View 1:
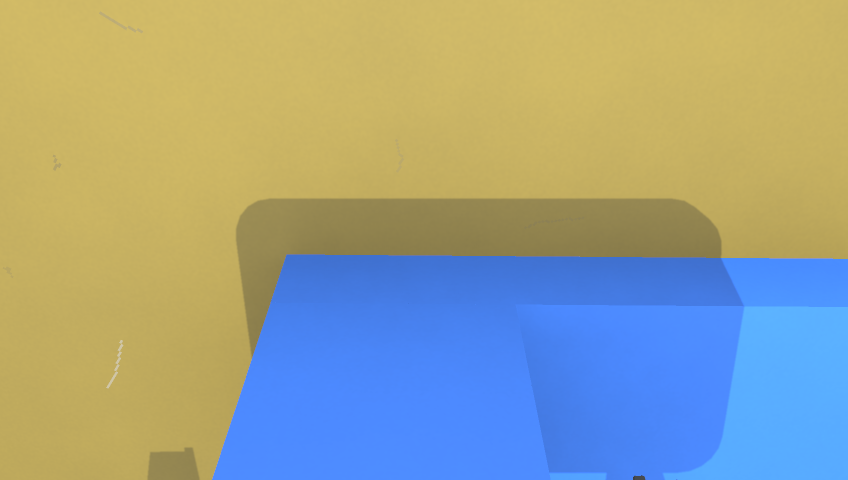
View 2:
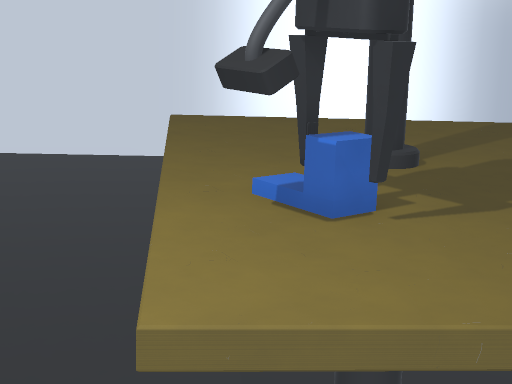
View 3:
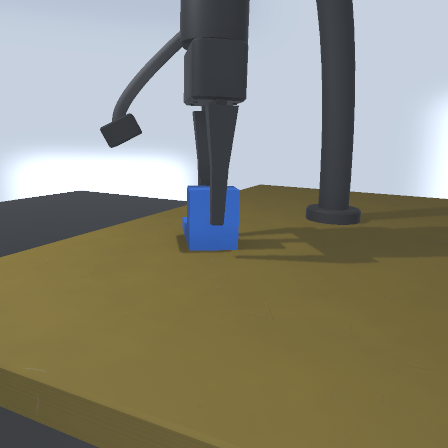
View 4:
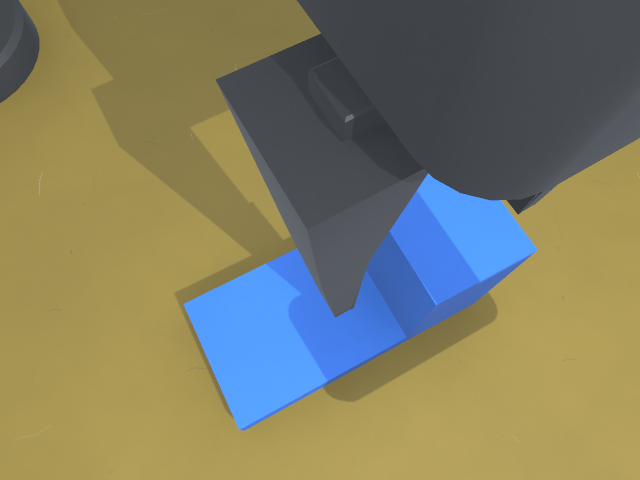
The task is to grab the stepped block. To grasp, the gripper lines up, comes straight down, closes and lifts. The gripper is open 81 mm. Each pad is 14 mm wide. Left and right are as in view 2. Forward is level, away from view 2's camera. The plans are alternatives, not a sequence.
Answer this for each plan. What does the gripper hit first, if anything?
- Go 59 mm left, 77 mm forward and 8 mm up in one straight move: The stepped block
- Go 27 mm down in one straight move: The stepped block
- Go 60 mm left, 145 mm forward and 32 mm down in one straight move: The stepped block
